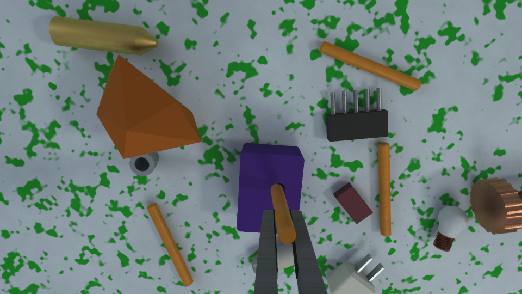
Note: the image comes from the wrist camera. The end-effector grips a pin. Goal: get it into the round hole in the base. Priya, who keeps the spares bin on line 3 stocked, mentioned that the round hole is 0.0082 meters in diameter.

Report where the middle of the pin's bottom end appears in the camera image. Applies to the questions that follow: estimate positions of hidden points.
(276, 189)
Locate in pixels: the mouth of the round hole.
(278, 189)
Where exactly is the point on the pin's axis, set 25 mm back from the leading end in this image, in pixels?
(279, 201)
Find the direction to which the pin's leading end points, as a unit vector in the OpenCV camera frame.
[-0.01, -0.14, 0.99]
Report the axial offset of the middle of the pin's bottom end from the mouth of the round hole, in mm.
5.3
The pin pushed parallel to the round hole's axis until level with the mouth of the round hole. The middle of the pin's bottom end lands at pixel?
(276, 186)
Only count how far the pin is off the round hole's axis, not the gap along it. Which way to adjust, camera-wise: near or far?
Far.
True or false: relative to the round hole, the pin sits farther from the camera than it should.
False
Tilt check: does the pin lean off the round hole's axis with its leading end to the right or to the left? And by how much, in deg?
1° left
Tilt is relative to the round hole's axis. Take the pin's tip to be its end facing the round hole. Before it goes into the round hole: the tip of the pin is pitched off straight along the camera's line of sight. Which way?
Away from the lens
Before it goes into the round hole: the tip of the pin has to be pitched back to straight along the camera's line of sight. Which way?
Toward the lens
